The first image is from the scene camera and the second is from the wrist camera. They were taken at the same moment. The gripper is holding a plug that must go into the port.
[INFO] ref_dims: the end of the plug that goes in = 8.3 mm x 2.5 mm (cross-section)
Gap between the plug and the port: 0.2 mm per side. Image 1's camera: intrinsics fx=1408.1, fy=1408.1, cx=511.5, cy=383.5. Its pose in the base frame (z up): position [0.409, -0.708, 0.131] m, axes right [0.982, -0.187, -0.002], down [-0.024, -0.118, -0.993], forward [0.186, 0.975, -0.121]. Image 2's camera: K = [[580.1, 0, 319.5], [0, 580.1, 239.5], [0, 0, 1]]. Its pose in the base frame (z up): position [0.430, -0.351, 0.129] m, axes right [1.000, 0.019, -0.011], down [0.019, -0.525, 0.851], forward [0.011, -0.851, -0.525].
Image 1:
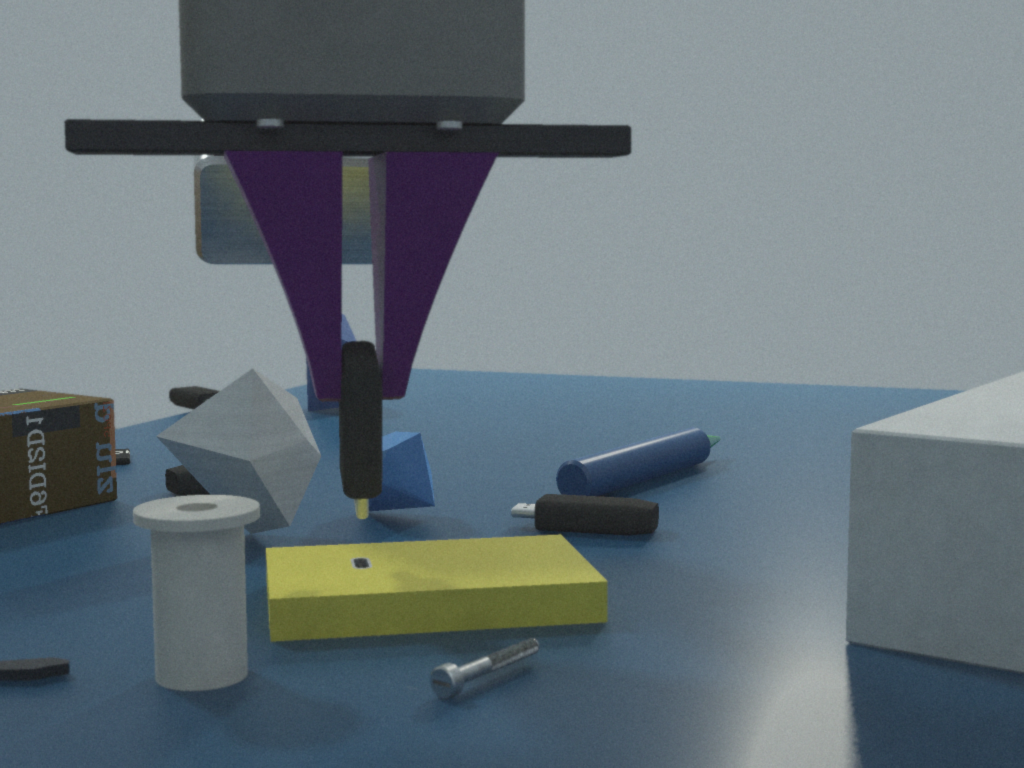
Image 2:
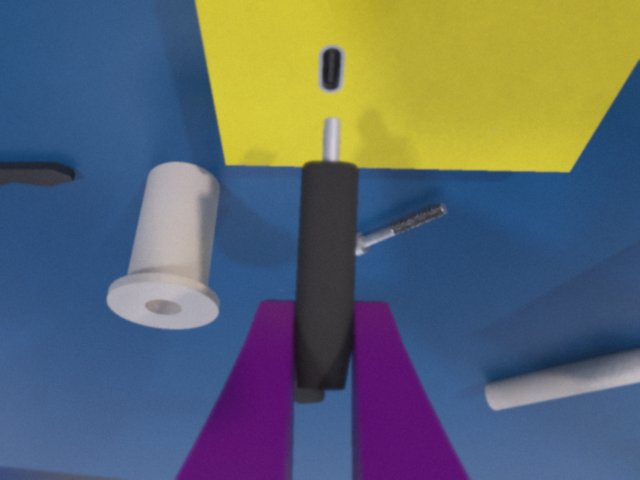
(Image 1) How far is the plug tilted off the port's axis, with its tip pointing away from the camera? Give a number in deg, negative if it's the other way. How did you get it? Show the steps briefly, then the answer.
If it were straight, the plug would be seen about 78° from end-on
It's seen about 53° from end-on
Its tail end leans 78 - 53 = 25° toward the camera, so its tip points away from the camera
So: 25
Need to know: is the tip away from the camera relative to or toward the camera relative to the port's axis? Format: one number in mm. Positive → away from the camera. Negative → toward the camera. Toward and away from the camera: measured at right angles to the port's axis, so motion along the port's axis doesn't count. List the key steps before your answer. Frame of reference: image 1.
Image 1: tip at (360, 508), port at (361, 563)
Image 2: tip at (332, 125), port at (331, 69)
Let g be the gap along the axis, d the offset away from image 1's camera, and s the offset to the right in image 1
s ≈ 0.1 mm
In image 1 it looks 11.6 mm out along the axis: 0.97 g + 0.24 d = 11.6
In image 2 it looks 7.9 mm out along the axis: 0.67 g - 0.74 d + 0.09 s = 7.9
Solving: g = 11.9 mm, d = 0.1 mm
So: 0.1
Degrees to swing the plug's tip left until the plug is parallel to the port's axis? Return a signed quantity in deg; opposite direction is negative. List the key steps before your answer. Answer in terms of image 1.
Tip at (360, 508)
30 mm back along its center line: (360, 387)
If it were straight, that would be at (358, 367)
The difference has a component of 1.2 px right
At about 4.91 px/mm, that's 1.2 / 4.91 = 0.2 mm
Its tail end leans asin(0.2 / 30) = 0° that way
So: 0
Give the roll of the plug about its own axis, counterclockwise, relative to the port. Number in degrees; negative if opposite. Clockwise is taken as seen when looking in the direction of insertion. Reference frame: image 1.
1
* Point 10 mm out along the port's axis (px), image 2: (331, 116)
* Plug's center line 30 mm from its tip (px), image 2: (323, 329)
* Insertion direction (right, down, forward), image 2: [0.01, -0.85, 0.53]
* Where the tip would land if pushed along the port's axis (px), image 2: (332, 69)
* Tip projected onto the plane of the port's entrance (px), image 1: (361, 563)
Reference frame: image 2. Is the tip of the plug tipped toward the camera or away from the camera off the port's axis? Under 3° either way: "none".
Toward
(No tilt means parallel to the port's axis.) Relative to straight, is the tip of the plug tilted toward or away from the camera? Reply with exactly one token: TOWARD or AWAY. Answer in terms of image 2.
TOWARD
